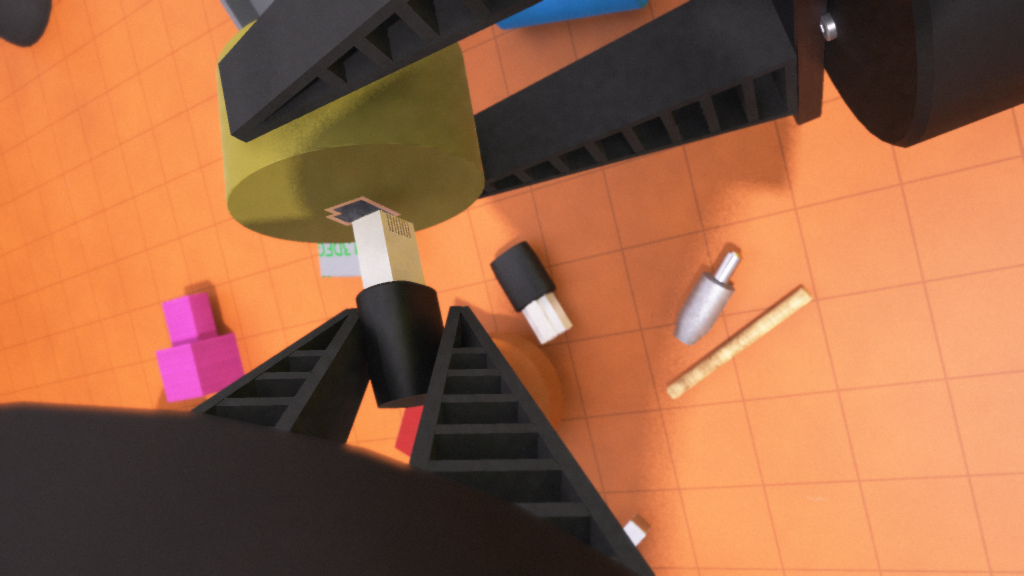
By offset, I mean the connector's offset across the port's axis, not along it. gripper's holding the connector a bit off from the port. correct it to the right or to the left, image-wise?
to the left

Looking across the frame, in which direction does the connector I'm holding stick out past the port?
To the right.

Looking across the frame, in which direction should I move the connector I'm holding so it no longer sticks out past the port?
To the left.

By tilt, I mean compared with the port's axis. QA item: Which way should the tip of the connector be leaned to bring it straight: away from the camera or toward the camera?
The tip should be leaned 2° toward the camera.

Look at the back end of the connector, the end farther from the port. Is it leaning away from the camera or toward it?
Toward it

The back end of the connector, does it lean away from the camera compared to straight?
No

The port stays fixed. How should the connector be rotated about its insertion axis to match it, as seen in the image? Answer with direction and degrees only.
clockwise 3 degrees

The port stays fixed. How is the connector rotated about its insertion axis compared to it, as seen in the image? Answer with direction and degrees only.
counterclockwise 3 degrees

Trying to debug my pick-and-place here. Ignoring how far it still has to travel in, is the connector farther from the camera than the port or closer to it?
Closer

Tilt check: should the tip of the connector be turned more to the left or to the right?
right
